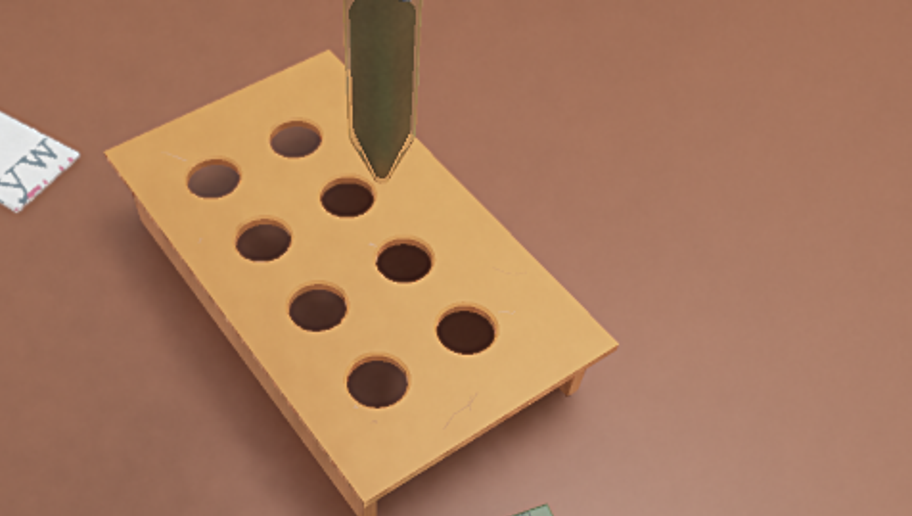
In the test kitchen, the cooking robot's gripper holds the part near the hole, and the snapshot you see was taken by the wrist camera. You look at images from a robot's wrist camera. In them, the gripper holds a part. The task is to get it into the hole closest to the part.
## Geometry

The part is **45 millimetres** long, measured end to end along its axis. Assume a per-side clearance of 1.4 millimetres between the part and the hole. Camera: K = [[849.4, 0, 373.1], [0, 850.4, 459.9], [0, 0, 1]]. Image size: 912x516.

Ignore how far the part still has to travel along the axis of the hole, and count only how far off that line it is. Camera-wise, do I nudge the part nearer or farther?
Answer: nearer
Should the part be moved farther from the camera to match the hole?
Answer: No
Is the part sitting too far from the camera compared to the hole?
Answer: Yes
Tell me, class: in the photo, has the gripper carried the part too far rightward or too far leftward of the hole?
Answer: It has carried it too far rightward.
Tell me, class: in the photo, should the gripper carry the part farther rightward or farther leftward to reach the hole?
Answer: It should carry it farther leftward.
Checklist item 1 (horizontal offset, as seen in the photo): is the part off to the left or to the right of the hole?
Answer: Right
